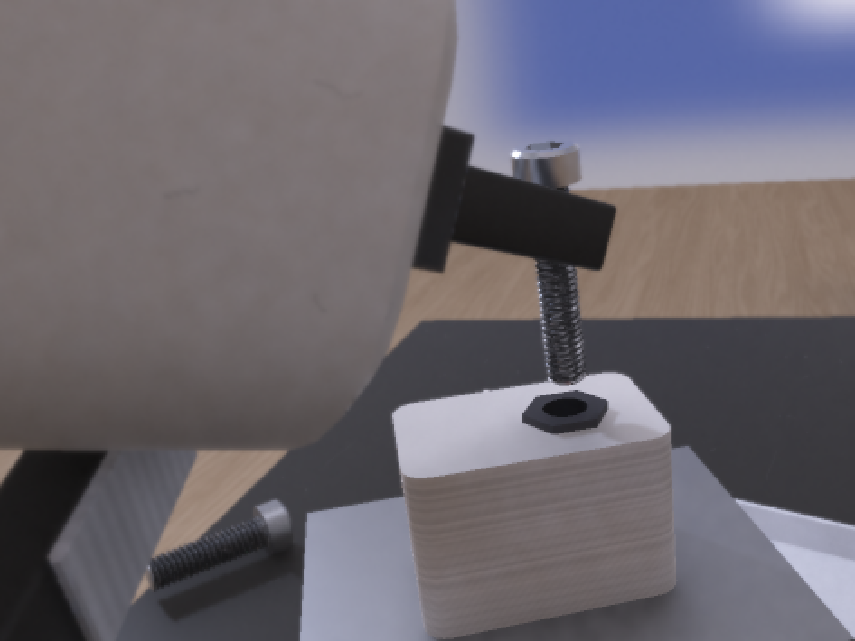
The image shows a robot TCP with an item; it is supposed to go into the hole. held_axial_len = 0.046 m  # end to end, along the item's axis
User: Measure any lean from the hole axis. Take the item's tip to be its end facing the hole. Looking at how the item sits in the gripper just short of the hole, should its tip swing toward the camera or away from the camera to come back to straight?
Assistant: Its tip should swing 4° toward the camera.

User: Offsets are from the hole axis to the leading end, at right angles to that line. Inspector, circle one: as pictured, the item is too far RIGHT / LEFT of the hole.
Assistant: Right

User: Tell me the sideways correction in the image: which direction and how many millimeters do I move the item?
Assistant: Left, 1 mm
